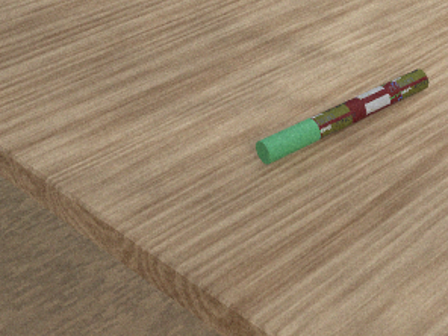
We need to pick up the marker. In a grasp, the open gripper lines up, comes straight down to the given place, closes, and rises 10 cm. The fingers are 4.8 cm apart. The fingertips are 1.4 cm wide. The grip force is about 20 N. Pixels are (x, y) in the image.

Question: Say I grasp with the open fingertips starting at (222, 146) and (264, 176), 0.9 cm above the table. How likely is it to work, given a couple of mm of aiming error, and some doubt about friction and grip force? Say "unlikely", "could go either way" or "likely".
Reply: unlikely
